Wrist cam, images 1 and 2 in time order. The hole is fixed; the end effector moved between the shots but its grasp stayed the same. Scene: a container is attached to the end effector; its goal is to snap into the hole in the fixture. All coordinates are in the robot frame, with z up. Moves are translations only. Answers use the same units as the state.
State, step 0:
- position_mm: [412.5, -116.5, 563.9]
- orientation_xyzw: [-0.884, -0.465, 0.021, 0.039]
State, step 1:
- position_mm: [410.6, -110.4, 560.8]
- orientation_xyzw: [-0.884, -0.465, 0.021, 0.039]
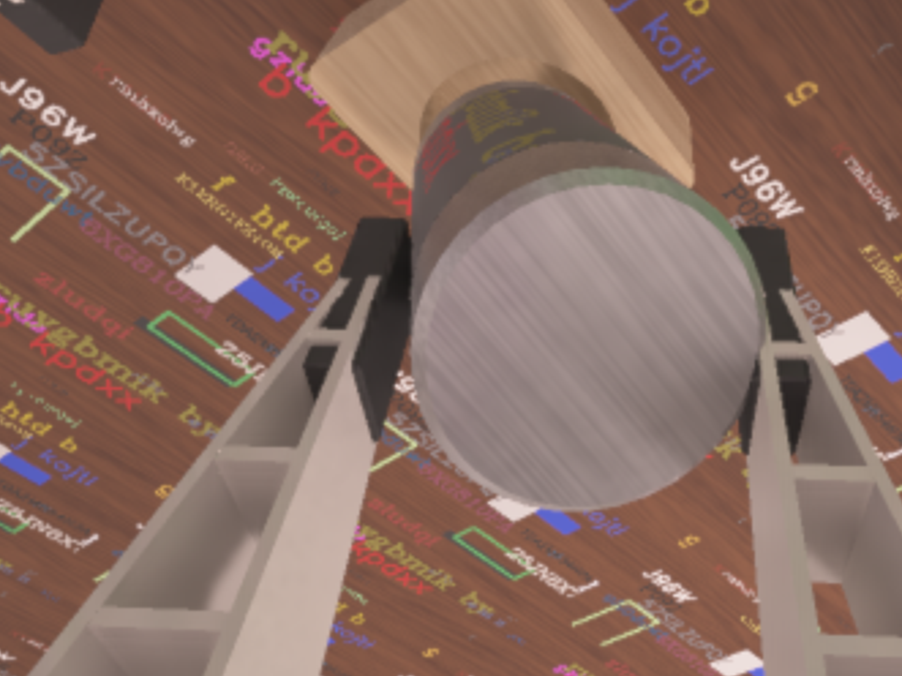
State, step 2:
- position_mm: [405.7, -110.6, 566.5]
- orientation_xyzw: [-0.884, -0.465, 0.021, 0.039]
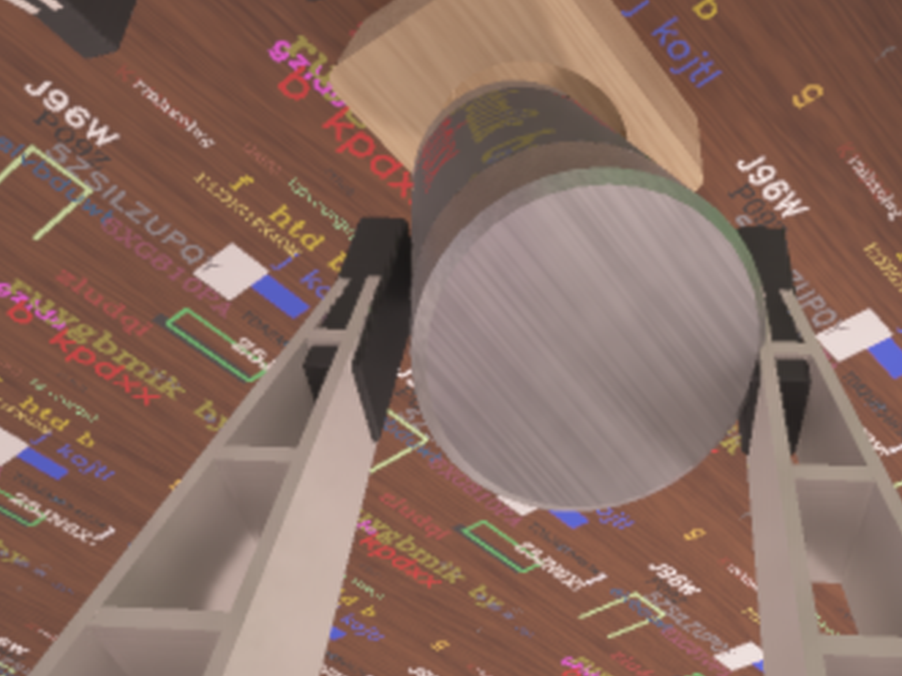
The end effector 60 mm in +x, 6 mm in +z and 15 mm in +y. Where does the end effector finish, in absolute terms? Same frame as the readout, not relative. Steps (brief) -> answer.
Now at [405.7, -110.6, 566.5]
Move by [60.0, 15.0, 6.0]
x: 405.7 + 60.0 = 465.7
y: -110.6 + 15.0 = -95.6
z: 566.5 + 6.0 = 572.5
Final answer: [465.7, -95.6, 572.5]
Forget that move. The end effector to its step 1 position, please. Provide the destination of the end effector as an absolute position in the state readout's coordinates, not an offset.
[410.6, -110.4, 560.8]
